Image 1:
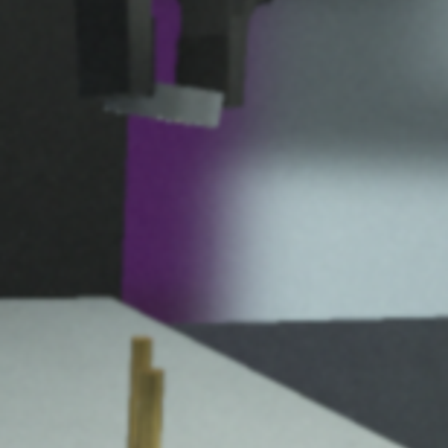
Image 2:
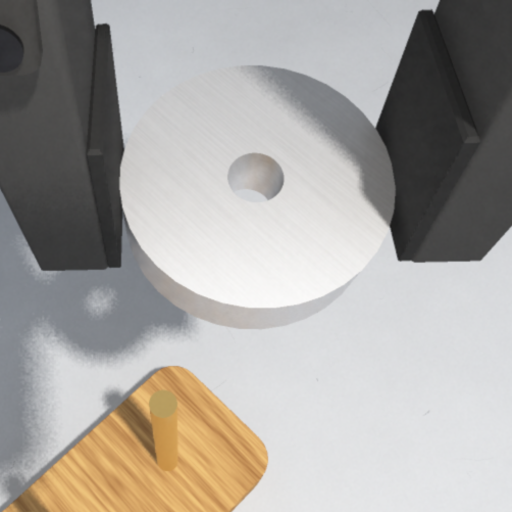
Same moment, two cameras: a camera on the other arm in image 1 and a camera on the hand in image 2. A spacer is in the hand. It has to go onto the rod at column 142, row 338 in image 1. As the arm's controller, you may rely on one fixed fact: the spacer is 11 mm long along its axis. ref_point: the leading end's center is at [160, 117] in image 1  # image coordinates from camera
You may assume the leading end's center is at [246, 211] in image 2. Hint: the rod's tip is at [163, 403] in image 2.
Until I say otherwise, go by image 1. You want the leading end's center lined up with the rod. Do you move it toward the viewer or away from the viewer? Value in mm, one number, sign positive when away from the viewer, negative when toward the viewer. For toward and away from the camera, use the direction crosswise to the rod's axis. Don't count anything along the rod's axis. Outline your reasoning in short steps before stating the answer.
Image 1: leading end at [160, 117], rod at [142, 338]
Image 2: leading end at [246, 211], rod at [163, 403]
Let g be the gap along the axis, d the offset away from image 1's camera, and s the offset to the right in image 1
s ≈ 3.0 mm
In image 1 it looks 73.3 mm out along the axis: 0.98 g + 0.2 d = 73.3
In image 2 it looks 15.2 mm across the axis (right is positive): 0.82 d + 0.57 s = 15.2
Solving: g = 71.4 mm, d = 16.5 mm
Final answer: -16.5

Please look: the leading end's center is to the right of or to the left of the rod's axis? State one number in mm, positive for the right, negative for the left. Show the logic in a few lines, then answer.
Leading end at [160, 117], rod at [142, 338]
Gap along the axis ≈ 71.5 mm
Pushed straight on, it lands at [151, 329]
Its miss has a component of 9.1 px to the right
Scale that way ≈ 3.0 px/mm
Offset = 9.1 / 3.0 = 3.0 mm
Final answer: 3.0

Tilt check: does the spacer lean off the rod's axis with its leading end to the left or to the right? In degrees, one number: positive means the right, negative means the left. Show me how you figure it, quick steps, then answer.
Leading end at [160, 117]
10 mm back along its center line: [165, 86]
If it were straight, that would be at [161, 86]
The difference has a component of 3.9 px to the right
At about 3.04 px/mm, that's 3.9 / 3.04 = 1.3 mm
Its top leans asin(1.3 / 10) = 7° that way, so its leading end points to the left
Final answer: -7

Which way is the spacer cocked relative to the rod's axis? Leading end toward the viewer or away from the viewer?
Away

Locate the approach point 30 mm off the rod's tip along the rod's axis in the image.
[145, 246]

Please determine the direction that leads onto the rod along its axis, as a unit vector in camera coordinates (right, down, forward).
[-0.03, 0.99, 0.14]

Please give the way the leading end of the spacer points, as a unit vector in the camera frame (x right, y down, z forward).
[-0.16, 0.96, 0.23]

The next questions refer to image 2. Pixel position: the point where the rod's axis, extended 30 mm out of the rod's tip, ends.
[159, 359]

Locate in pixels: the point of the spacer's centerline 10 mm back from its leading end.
[255, 179]

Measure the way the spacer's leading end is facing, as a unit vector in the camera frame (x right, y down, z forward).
[0.04, 0.35, 0.94]

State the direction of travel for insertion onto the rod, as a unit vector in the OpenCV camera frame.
[0.05, 0.49, 0.87]

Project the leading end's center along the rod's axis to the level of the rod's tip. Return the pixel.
[220, 372]
